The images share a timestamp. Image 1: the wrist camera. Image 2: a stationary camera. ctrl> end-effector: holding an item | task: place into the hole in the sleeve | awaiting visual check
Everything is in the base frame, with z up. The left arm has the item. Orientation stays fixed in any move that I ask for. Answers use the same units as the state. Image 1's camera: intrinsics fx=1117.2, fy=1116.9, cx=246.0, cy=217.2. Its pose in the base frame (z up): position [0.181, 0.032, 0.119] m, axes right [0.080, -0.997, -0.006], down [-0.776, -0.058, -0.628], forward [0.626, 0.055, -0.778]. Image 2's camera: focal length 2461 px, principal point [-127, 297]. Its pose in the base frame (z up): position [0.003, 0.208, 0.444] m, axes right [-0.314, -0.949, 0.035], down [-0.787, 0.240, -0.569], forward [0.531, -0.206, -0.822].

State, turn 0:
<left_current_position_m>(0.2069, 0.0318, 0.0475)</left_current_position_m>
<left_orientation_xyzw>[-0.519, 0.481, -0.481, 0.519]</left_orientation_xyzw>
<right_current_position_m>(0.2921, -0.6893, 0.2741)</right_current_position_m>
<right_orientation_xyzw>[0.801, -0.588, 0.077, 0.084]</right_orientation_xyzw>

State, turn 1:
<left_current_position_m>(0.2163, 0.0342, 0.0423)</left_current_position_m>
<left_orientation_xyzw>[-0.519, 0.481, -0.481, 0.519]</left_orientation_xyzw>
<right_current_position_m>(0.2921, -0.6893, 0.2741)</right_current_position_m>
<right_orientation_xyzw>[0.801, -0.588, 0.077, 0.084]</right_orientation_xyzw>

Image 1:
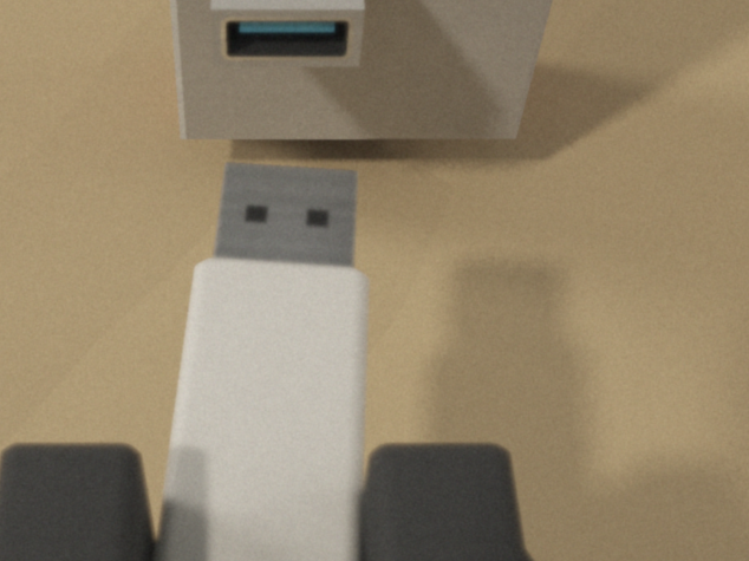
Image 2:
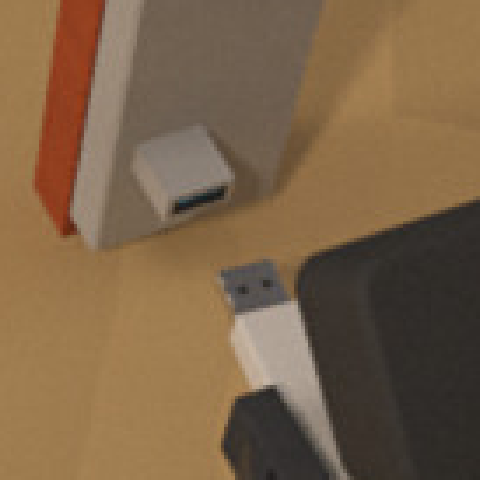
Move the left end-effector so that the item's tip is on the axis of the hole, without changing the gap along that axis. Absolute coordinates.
(0.2163, 0.0342, 0.0422)
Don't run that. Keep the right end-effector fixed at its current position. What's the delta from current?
(0.0000, 0.0000, 0.0000)
